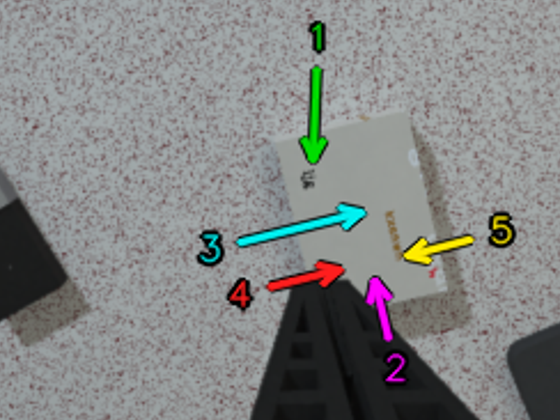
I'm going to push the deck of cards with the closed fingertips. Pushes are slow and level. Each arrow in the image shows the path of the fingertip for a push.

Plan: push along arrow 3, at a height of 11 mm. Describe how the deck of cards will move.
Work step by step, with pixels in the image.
The push goes from (240, 242) to (361, 212).
In the image, it goes mostly right.
The center of mass is at (359, 212).
The push's line passes through the center of mass.
Pushing right, through the center of mass, slides it with almost no turn.
Answer: It slides along with almost no turn.
